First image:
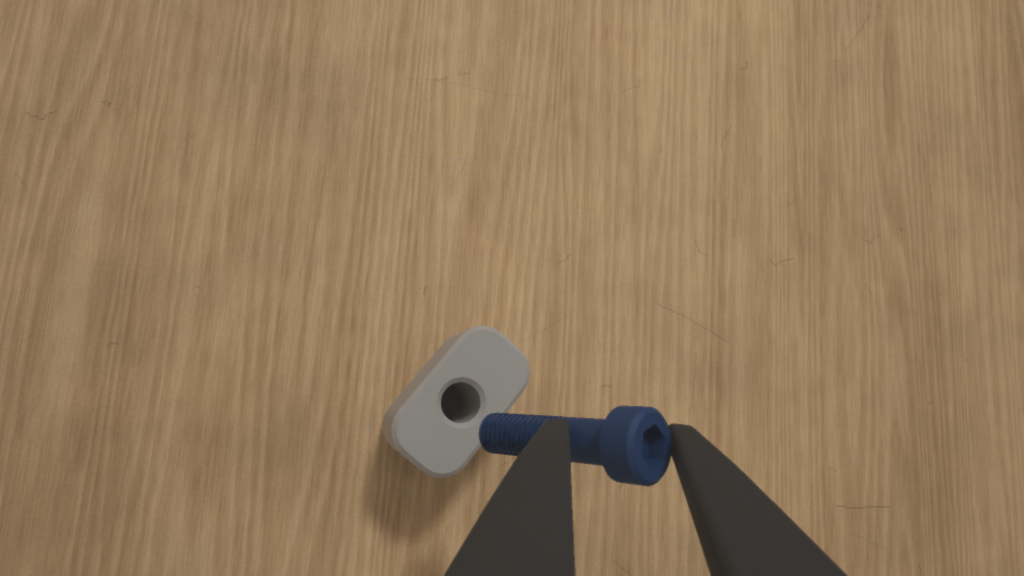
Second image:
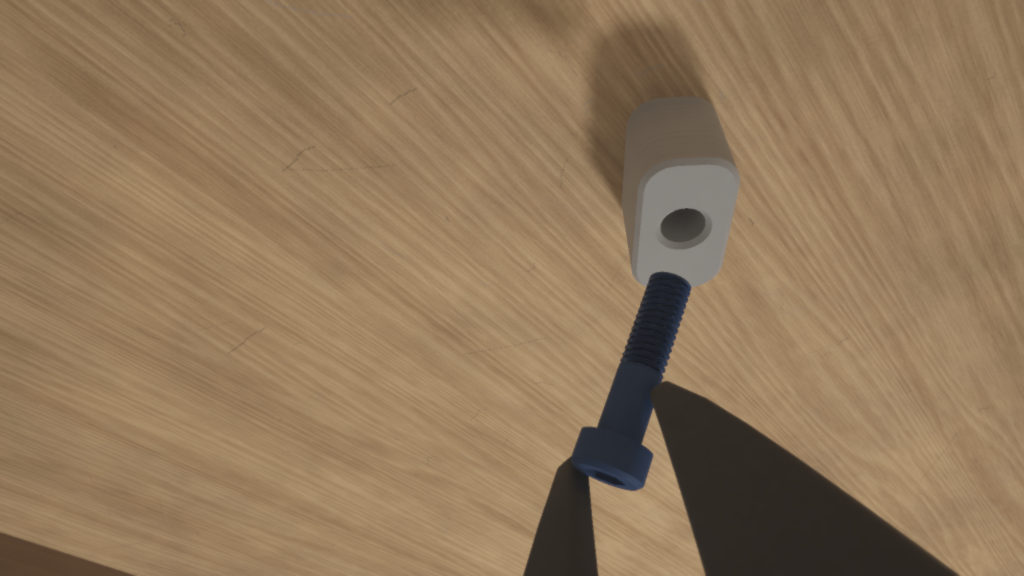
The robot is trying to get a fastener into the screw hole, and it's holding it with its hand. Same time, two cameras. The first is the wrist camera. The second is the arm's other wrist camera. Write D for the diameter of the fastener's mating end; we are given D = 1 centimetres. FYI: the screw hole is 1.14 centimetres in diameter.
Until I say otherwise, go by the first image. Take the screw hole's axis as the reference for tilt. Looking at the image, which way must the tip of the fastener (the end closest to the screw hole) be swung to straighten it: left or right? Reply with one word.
right
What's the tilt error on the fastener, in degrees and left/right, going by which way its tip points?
29° left
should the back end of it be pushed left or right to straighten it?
left
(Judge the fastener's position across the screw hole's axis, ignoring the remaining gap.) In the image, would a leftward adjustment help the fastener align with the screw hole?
Yes
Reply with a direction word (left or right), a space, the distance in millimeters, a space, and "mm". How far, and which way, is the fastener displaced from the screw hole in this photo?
right 3.1 mm
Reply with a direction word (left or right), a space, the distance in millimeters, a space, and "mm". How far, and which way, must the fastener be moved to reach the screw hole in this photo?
left 3.1 mm
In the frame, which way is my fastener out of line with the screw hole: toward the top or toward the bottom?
bottom
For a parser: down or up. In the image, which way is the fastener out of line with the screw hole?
down
